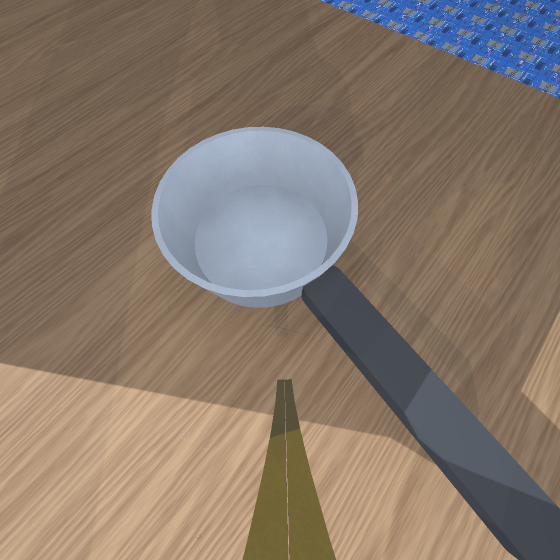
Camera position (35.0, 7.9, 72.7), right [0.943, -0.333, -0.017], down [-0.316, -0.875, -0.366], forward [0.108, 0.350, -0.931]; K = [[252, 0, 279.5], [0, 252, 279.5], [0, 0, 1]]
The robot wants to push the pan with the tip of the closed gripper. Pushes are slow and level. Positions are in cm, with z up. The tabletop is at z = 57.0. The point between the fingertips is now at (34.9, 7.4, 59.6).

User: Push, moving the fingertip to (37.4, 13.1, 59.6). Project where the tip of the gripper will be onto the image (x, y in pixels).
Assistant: (292, 270)

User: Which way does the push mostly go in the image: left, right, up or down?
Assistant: up

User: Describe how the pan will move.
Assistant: It slides, and turns counterclockwise by about 5° (seen from above).
